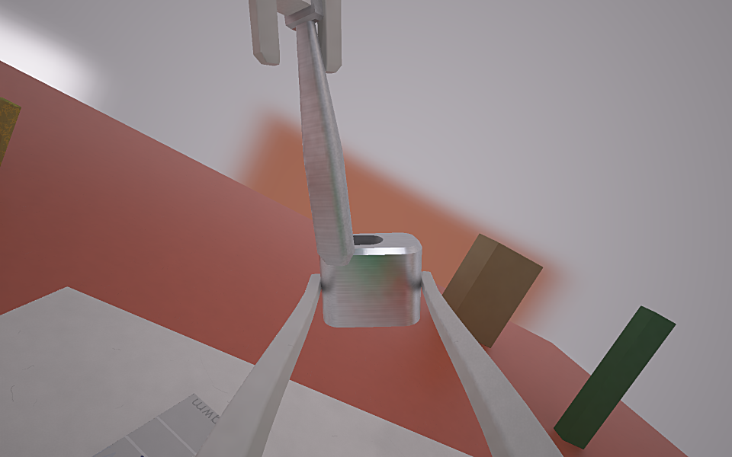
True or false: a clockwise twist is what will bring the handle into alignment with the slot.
False
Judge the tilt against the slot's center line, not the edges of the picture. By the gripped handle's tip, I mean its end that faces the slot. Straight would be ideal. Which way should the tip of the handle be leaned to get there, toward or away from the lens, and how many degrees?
Away from the lens, 4°
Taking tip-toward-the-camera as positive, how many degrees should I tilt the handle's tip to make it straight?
-4 degrees
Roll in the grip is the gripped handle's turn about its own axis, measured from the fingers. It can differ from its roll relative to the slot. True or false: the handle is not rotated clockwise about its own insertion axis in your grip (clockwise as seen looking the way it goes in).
True
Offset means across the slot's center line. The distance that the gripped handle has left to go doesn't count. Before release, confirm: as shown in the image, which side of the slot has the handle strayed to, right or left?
Left
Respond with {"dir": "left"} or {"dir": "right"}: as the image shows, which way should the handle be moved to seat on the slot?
{"dir": "right"}
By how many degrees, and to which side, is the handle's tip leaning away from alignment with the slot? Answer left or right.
5 degrees, right
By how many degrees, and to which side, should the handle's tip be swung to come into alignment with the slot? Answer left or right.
5 degrees, left
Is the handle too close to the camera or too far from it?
Too close
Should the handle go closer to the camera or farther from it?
Farther
